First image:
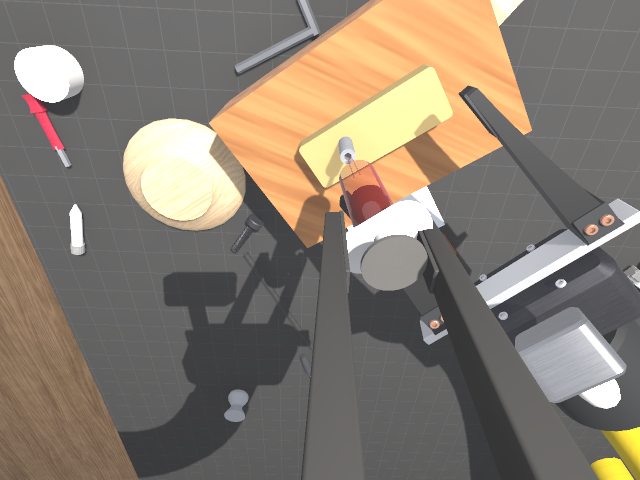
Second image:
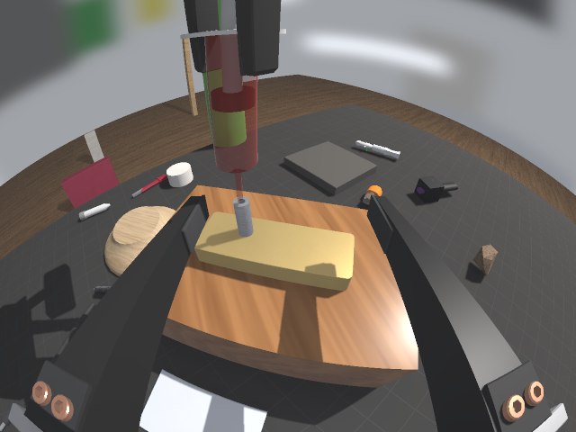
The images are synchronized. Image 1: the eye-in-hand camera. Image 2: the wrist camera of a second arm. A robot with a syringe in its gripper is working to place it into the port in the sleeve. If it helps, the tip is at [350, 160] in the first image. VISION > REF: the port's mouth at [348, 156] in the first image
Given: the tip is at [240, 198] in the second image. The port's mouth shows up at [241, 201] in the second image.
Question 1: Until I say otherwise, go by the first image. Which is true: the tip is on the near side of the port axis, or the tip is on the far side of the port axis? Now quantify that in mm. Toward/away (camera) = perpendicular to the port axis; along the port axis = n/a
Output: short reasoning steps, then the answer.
The first image: tip at [350, 160], port at [348, 156]
The second image: tip at [240, 198], port at [241, 201]
Let g be the gap along the axis, d the offset away from the first image's camera, and s the offset to the right in the first image
s ≈ 1.0 mm
In the first image it looks 2.5 mm out along the axis: 0.36 g + 0.93 d - 0.01 s = 2.5
In the second image it looks 1.3 mm out along the axis: 0.79 g - 0.43 d - 0.44 s = 1.3
Solving: g = 3.0 mm, d = 1.5 mm
Final answer: 1.5 mm to the far side
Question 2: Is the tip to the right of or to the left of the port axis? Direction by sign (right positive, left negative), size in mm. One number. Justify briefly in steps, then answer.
Tip at [350, 160], port at [348, 156]
Gap along the axis ≈ 3.0 mm
Pushed straight in, it lands at [350, 158]
Its miss has a component of 1.8 px right
Scale that way ≈ 1.82 px/mm
Offset = 1.8 / 1.82 = 1.0 mm
Final answer: 1.0
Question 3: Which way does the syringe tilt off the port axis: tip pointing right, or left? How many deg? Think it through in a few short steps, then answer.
Tip at [350, 160]
50 mm back along its center line: [368, 203]
If it were straight, that would be at [359, 203]
The difference has a component of 9.1 px right
At about 2.34 px/mm, that's 9.1 / 2.34 = 3.9 mm
Its rear end leans asin(3.9 / 50) = 4° that way, so its tip points left
Final answer: 4 degrees left
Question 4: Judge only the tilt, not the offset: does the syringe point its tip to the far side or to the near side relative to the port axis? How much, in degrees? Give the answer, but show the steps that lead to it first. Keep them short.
Tip at [350, 160]
50 mm back along its center line: [368, 203]
If it were straight, that would be at [359, 203]
The difference has a component of 2.3 px to the far side
At about 2.04 px/mm, that's 2.3 / 2.04 = 1.1 mm
Its rear end leans asin(1.1 / 50) = 1° that way, so its tip points to the near side
Final answer: 1 degree to the near side
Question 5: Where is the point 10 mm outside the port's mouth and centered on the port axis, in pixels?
[349, 163]
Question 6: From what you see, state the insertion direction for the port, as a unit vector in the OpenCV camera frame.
[0.00, -0.53, 0.85]
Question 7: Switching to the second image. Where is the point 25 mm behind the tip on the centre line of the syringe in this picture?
[236, 156]
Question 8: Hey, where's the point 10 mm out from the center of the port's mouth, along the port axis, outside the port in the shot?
[239, 185]
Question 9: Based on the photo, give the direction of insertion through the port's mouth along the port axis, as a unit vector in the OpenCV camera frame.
[-0.01, 0.74, 0.67]
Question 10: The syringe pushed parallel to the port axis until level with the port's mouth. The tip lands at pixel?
[240, 203]
